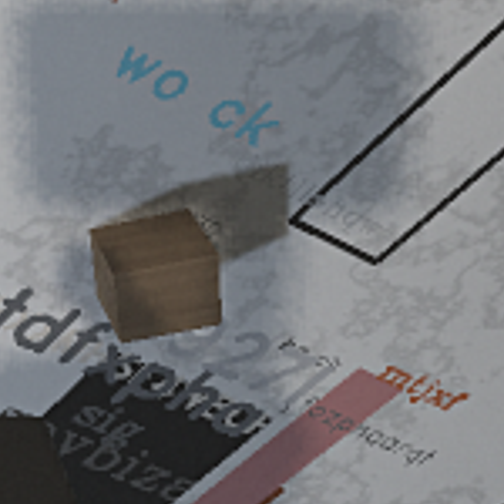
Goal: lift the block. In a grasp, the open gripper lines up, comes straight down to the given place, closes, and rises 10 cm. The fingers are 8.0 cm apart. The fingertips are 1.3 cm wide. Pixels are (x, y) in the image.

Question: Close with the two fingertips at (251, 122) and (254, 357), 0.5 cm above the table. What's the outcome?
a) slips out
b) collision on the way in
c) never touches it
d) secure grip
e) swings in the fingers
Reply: c
